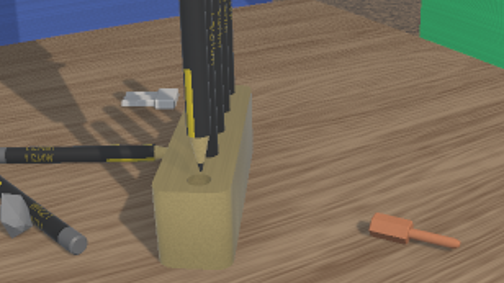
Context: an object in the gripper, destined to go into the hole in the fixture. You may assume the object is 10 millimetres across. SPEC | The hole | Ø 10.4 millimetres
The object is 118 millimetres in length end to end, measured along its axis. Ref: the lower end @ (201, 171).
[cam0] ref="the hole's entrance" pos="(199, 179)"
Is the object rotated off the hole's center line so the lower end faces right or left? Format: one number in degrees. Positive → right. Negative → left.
0
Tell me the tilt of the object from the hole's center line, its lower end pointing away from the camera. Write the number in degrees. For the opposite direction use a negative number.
-2
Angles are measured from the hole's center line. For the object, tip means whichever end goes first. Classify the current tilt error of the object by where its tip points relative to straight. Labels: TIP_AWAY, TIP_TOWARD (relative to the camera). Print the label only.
TIP_TOWARD
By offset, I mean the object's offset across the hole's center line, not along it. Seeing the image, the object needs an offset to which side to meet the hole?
The left
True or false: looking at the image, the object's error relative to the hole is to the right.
True
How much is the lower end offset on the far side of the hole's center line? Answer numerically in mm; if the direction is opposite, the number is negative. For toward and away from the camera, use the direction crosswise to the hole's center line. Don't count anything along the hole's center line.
-2
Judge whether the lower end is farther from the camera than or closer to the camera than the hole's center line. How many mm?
Closer, 2 mm
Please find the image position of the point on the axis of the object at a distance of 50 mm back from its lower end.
(194, 53)
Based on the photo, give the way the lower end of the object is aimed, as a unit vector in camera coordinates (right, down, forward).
[0.04, 0.95, 0.32]
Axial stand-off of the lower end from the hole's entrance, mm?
5 mm
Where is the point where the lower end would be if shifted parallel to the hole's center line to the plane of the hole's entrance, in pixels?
(201, 181)
